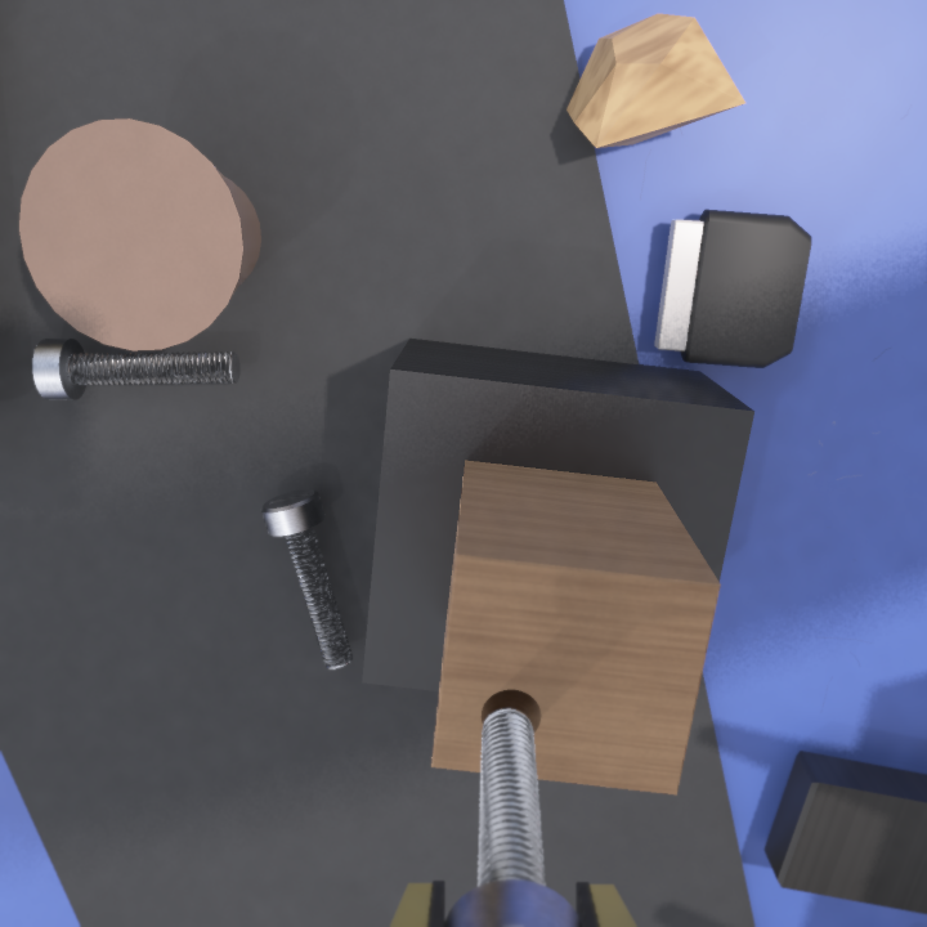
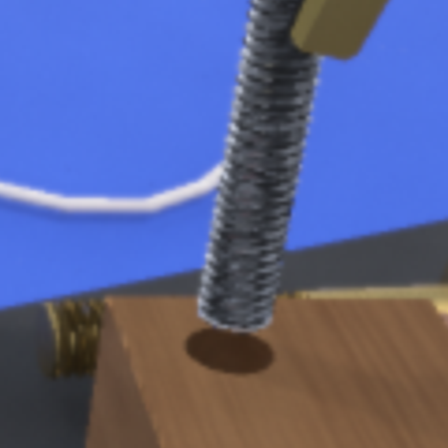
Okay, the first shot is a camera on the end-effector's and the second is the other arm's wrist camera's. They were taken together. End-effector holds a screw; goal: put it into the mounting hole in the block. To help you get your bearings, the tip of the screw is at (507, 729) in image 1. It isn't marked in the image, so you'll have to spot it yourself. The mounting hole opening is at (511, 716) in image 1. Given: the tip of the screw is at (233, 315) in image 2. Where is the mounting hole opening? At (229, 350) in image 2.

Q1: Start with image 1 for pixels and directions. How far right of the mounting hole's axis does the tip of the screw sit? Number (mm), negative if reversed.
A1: -0.6
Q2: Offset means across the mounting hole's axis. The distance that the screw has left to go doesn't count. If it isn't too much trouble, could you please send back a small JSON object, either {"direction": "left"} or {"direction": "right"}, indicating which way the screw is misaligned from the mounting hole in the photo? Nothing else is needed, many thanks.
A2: {"direction": "left"}
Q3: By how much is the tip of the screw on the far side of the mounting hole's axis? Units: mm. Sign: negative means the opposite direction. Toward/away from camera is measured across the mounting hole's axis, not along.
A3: -0.1
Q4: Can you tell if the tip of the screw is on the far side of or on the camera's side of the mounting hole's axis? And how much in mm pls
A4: camera's side, 0.1 mm
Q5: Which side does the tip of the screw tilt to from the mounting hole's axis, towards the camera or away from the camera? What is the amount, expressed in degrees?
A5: away, 1°
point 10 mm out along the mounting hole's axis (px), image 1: (512, 753)
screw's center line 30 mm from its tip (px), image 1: (511, 868)
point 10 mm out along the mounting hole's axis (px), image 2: (243, 269)
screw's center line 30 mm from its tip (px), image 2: (282, 52)
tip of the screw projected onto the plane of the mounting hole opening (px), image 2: (227, 347)
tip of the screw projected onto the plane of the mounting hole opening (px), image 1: (507, 715)
